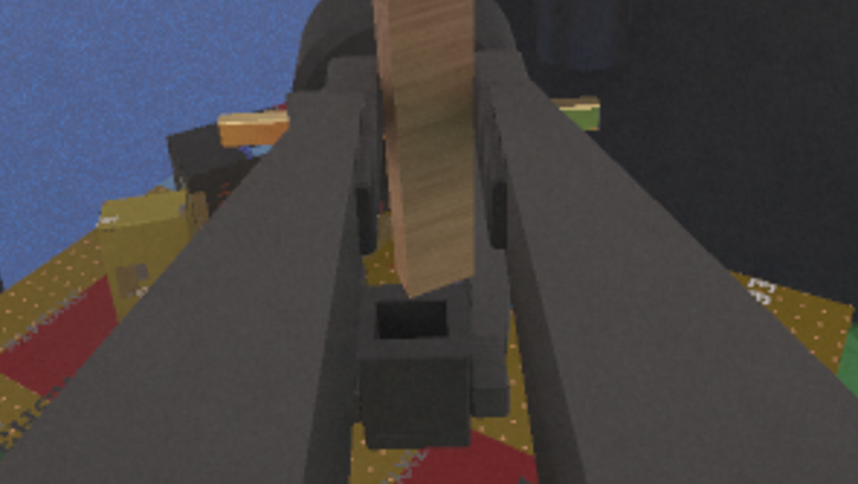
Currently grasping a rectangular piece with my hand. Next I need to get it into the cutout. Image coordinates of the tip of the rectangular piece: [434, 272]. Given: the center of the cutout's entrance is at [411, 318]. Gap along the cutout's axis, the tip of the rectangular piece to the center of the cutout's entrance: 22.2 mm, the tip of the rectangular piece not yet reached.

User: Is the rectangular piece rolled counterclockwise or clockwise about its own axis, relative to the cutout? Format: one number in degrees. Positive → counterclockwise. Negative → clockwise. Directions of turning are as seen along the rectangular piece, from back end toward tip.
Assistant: 21

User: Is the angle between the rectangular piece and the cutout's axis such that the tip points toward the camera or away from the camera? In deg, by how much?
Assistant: 0°

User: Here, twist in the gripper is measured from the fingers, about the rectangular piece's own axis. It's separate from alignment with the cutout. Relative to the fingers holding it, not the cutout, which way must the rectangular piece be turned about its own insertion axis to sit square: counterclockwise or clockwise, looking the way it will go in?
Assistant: Clockwise

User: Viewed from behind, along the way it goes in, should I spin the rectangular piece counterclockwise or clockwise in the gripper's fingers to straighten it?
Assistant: clockwise

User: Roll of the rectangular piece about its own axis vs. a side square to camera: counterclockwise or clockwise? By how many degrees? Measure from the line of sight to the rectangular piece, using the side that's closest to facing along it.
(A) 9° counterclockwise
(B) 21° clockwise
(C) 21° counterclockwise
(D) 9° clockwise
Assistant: C

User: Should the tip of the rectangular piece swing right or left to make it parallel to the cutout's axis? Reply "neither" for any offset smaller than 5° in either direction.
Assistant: neither

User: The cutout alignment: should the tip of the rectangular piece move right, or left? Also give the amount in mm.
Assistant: left, 5.1 mm

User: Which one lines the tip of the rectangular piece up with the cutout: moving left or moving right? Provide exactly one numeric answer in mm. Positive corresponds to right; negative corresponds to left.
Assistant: -5.1

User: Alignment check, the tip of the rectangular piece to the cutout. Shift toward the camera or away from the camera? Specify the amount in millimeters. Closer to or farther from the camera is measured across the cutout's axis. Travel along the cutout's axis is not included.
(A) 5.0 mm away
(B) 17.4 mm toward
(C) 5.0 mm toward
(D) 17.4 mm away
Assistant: A

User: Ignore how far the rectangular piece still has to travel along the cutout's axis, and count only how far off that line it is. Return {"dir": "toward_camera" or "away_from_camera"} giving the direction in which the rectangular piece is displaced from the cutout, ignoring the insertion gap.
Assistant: {"dir": "toward_camera"}

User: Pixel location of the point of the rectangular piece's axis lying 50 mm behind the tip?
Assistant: [426, 73]

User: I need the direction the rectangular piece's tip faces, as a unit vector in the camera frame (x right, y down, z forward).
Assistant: [0.05, 0.77, 0.64]

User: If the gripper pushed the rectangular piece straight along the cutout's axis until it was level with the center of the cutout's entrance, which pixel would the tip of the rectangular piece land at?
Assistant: [437, 339]
